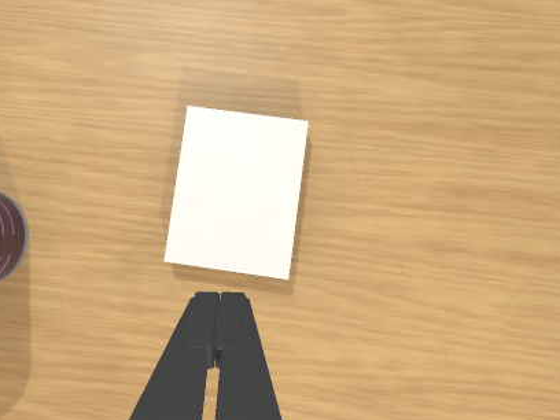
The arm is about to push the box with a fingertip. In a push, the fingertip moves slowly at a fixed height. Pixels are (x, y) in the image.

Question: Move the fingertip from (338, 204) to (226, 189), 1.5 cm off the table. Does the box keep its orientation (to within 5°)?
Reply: Yes
